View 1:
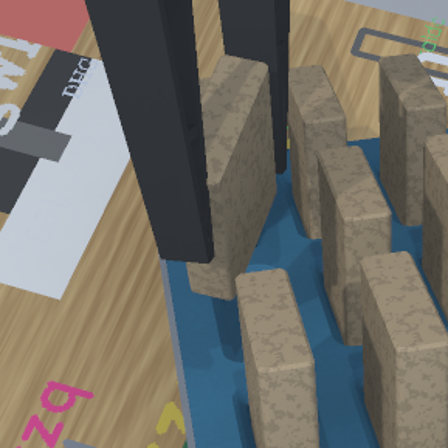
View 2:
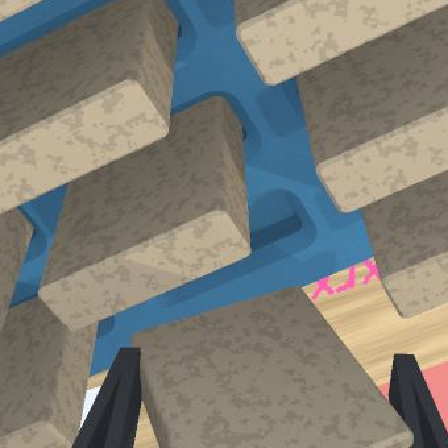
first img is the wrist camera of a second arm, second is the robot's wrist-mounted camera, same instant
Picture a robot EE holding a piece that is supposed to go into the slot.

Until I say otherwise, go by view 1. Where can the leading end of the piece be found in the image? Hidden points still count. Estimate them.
[234, 239]
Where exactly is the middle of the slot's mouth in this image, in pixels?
[251, 310]
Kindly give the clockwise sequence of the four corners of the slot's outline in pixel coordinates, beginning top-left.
[217, 275], [265, 268], [288, 348], [235, 356]
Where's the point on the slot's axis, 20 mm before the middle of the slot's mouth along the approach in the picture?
[240, 204]
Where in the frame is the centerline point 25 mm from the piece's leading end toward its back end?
[221, 129]
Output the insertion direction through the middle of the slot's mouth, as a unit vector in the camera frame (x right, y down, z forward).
[0.04, 0.75, 0.66]
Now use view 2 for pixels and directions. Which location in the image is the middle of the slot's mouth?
[219, 249]
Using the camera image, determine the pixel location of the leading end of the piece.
[219, 329]
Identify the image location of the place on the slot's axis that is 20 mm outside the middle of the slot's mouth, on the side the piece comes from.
[220, 361]
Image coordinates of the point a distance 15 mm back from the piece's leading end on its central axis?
[264, 409]
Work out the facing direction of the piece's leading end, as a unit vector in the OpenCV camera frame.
[-0.40, -0.29, 0.87]
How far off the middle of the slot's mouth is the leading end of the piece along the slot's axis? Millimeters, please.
13.4 mm
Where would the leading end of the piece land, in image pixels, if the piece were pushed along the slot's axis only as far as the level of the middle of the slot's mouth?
[218, 258]
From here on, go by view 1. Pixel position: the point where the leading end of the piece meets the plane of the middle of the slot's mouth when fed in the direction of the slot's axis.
[242, 308]
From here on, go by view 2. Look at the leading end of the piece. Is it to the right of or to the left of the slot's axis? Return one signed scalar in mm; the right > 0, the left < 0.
-0.1
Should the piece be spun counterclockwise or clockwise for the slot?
Counterclockwise
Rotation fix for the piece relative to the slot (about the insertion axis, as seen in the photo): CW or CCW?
CCW
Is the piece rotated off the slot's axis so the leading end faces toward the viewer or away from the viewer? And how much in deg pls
Away, 8 degrees
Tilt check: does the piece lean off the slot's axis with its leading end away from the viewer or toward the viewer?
Away
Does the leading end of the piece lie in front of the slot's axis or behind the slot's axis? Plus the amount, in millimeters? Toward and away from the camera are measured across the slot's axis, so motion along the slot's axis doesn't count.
Behind, 1.7 mm
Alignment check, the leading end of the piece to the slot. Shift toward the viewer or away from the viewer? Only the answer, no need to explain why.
Toward
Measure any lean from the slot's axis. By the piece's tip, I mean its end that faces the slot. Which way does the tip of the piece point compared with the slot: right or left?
Left
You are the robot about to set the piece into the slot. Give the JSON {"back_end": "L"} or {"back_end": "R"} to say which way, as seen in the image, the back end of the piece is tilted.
{"back_end": "R"}
